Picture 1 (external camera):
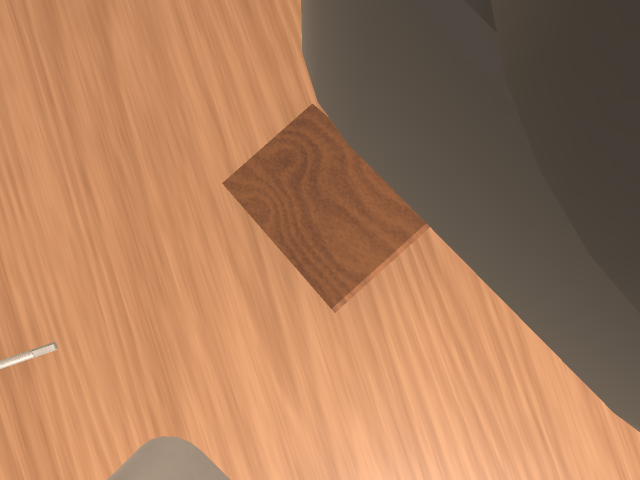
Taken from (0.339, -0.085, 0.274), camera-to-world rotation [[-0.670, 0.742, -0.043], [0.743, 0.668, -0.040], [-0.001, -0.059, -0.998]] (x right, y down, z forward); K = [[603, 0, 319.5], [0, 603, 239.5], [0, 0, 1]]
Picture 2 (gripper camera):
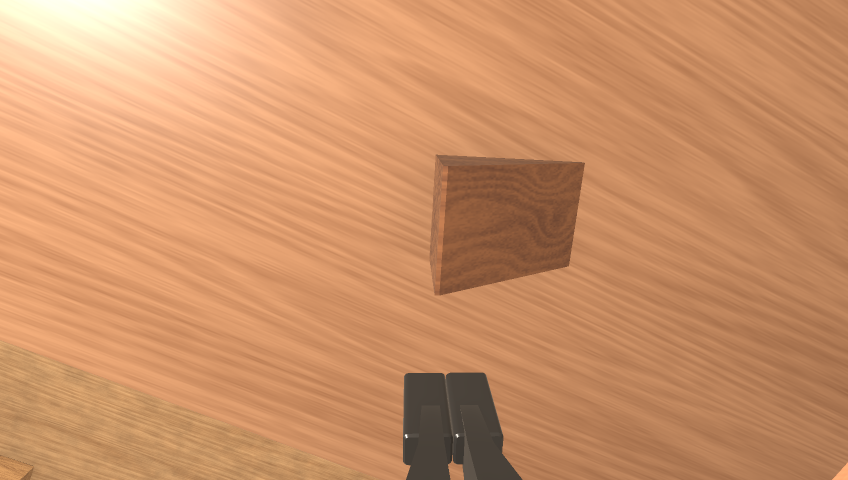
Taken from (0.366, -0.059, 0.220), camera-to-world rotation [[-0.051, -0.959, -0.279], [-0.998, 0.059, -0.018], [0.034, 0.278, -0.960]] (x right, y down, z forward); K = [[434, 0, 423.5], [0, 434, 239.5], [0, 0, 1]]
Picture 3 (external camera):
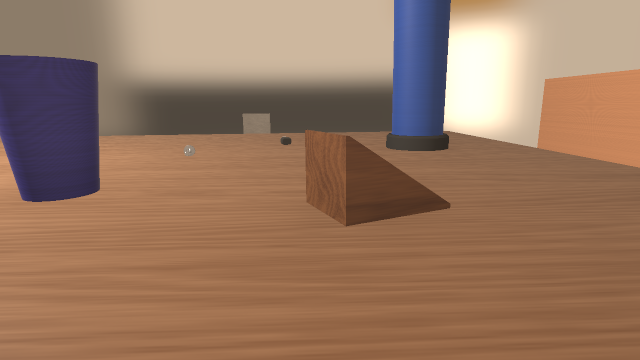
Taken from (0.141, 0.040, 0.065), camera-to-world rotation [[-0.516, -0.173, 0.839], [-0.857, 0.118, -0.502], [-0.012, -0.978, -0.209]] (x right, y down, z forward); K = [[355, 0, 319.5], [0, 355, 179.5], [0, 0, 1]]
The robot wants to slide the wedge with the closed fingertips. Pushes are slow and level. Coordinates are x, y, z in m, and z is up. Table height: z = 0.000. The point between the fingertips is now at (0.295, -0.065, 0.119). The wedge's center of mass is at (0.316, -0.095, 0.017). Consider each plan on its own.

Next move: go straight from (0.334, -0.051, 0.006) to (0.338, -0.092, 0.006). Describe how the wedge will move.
It slides, and turns clockwise by about 25° (seen from above).

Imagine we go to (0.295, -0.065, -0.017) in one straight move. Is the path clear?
No

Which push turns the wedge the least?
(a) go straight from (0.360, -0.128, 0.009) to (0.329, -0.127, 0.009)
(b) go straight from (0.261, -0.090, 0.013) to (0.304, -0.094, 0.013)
(b)
